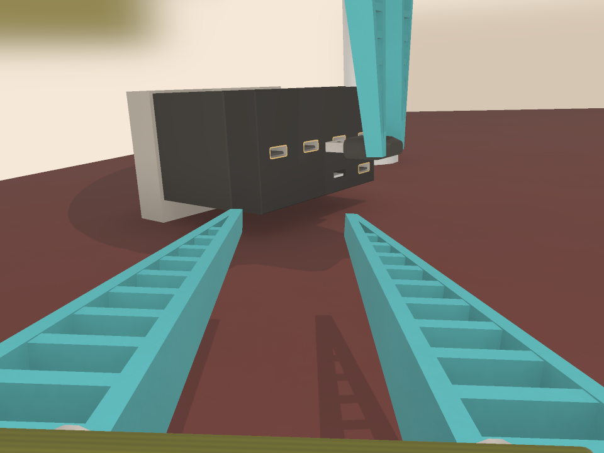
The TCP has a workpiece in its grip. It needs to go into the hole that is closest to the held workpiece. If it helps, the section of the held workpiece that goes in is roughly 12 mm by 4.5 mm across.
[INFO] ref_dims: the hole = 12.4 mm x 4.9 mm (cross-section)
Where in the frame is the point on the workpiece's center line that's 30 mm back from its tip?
(388, 148)

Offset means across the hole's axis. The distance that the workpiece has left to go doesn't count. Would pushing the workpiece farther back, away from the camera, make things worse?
Yes

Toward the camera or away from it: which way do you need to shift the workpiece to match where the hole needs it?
Toward

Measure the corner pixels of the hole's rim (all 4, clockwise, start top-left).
(270, 148), (286, 145), (286, 155), (270, 158)

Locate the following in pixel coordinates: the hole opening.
(278, 151)

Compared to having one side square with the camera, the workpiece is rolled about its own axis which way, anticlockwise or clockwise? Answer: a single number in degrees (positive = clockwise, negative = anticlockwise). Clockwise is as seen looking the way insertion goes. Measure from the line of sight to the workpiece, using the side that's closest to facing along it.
-9

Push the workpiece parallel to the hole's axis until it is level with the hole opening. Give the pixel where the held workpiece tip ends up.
(282, 143)

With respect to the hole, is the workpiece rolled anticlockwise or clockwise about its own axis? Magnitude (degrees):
Anticlockwise, 1°

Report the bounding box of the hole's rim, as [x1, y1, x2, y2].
[270, 145, 286, 158]

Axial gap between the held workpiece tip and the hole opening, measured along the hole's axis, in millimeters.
31 mm

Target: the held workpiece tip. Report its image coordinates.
(332, 145)

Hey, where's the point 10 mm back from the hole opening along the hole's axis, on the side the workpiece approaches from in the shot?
(293, 152)

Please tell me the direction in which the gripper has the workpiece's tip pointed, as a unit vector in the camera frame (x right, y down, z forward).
[-0.78, -0.14, 0.61]
